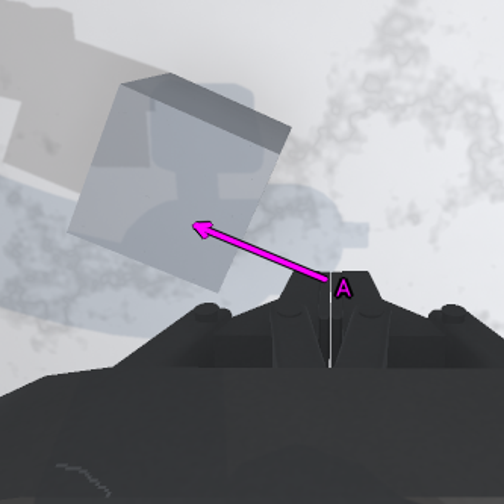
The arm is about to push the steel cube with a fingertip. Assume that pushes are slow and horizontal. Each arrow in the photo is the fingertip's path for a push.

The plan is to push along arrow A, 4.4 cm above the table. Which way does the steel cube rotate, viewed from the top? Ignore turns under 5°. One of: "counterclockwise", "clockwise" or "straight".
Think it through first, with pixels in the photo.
The push goes from (325, 279) to (196, 225).
In the photo, it goes mostly left.
The center of mass is at (192, 173). Projected to the push's height, it's at (184, 181).
The push's line passes below the center of mass.
Pushing left, below the center of mass, turns it clockwise.
Answer: clockwise
